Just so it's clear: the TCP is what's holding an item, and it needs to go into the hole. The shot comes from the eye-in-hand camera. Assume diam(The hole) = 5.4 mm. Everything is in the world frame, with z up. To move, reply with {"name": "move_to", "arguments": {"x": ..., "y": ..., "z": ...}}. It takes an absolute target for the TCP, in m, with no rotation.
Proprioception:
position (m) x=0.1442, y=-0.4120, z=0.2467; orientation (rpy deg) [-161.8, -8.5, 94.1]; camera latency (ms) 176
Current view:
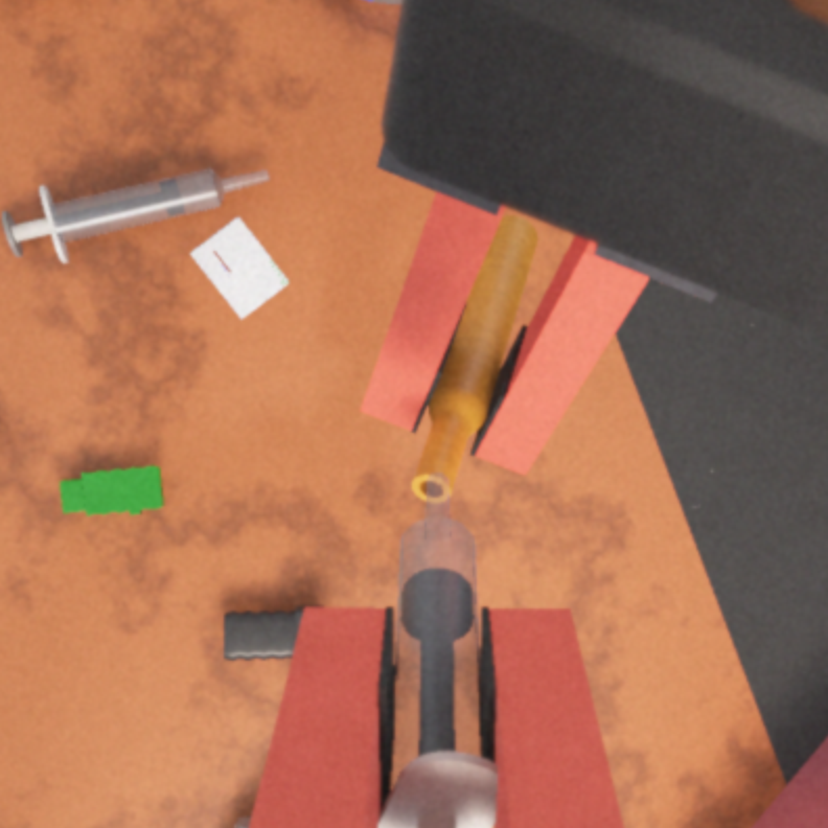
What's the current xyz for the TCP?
x=0.1442, y=-0.4120, z=0.2467
